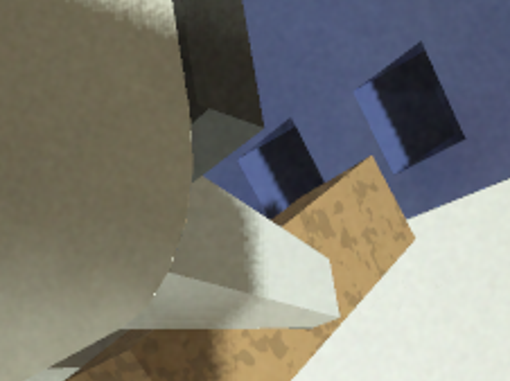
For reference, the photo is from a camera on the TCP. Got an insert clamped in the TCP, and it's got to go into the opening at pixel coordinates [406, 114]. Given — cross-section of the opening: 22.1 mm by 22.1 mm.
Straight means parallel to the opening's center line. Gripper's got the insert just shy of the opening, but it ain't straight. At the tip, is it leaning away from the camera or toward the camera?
Away
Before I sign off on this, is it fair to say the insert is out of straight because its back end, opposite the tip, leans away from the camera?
No
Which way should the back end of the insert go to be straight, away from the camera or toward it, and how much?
Away from the camera, 16.7 degrees.
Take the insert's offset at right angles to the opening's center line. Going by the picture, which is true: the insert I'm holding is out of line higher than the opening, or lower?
lower
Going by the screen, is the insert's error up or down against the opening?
The error is down on the screen.
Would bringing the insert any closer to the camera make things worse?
No
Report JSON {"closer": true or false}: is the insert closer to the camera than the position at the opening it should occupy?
{"closer": false}
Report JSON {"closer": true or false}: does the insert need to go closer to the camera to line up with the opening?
{"closer": true}
